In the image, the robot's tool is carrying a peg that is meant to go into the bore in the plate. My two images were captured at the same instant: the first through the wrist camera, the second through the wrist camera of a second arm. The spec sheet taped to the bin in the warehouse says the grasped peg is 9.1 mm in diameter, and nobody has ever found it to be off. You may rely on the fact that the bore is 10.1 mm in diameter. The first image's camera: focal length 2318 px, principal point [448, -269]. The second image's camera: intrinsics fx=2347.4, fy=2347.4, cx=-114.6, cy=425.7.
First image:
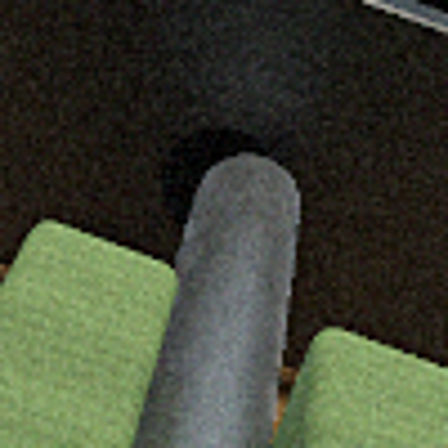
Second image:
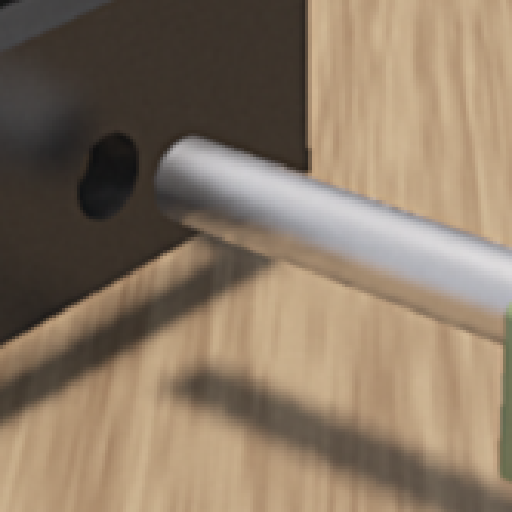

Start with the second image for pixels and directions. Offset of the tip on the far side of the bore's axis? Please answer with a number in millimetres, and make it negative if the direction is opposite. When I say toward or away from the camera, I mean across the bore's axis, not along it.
1
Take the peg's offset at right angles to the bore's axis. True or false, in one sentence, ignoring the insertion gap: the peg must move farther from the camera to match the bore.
False, it must not move farther from the camera.
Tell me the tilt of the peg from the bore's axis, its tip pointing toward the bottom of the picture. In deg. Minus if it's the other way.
-1
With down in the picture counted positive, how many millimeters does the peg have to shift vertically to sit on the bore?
2 mm
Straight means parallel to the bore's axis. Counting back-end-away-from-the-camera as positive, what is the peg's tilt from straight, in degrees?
-2 degrees
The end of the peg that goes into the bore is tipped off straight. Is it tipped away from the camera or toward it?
away
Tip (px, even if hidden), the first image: [248, 205]
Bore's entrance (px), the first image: [217, 182]
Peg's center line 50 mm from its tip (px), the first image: [203, 413]
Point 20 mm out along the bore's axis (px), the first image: [209, 250]
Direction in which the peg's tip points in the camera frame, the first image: [-0.03, -0.06, 1.00]
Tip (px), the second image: [180, 176]
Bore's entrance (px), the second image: [108, 176]
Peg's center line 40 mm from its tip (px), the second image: [488, 289]
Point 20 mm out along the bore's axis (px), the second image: [251, 225]
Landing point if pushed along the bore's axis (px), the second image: [123, 157]
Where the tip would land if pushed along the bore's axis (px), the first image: [249, 179]
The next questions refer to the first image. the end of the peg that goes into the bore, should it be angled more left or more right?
left
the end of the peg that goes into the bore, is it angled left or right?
right
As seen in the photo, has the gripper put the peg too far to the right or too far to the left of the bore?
It has put it too far to the right.
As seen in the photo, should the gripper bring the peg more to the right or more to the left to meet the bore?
It should bring it more to the left.
